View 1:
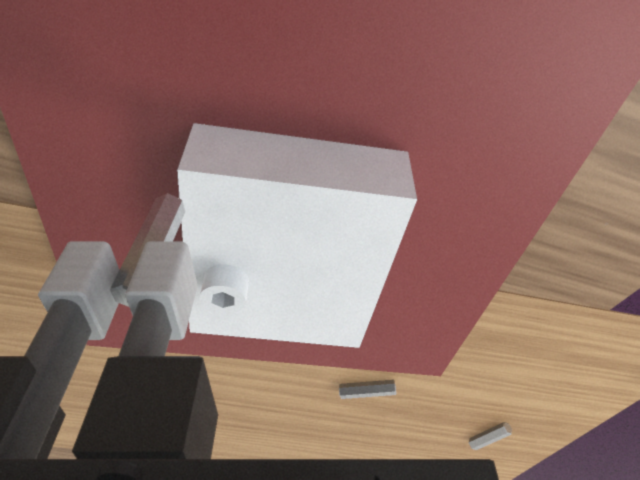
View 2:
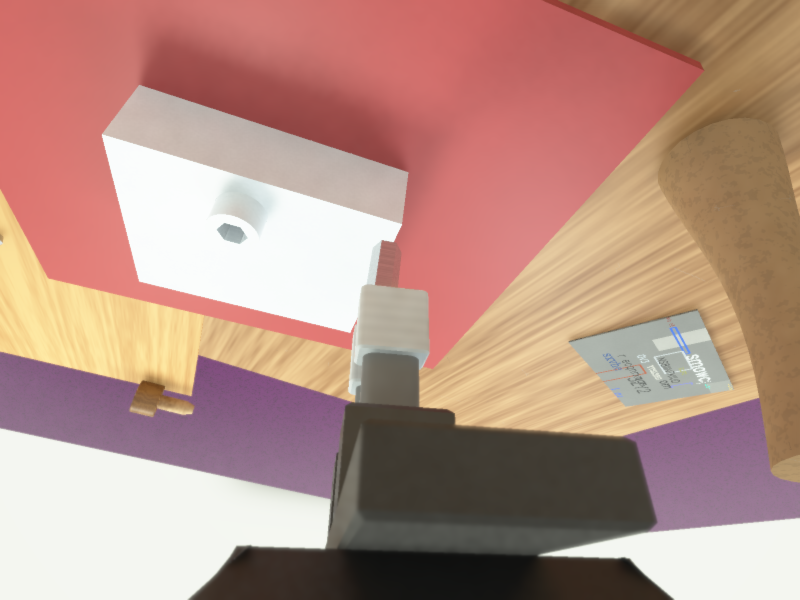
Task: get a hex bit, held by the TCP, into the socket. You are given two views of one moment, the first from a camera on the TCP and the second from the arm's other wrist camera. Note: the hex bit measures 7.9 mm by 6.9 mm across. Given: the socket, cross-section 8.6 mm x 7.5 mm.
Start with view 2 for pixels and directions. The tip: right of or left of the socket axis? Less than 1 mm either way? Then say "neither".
Right
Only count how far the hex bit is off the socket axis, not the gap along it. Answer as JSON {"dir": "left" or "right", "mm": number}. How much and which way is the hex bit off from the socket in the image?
{"dir": "right", "mm": 40.7}
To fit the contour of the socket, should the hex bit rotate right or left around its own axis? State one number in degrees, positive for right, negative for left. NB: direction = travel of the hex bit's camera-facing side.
9
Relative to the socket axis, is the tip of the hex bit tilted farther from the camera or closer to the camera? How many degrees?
Farther, 5°
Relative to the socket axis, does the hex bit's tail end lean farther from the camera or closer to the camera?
Closer
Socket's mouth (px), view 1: (222, 300)
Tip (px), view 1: (171, 203)
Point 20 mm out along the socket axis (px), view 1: (212, 355)
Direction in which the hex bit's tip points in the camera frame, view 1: [0.10, -0.72, 0.69]
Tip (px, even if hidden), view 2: (387, 249)
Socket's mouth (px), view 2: (232, 233)
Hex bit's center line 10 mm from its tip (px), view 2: (383, 276)
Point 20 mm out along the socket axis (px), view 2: (208, 292)
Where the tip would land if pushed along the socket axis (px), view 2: (387, 245)
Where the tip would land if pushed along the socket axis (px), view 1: (172, 200)
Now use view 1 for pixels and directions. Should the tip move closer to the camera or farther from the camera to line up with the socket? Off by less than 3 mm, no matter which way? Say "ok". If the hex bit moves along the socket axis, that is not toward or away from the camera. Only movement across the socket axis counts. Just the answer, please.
Farther
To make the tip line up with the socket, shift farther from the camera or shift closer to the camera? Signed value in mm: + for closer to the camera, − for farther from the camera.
-37.9
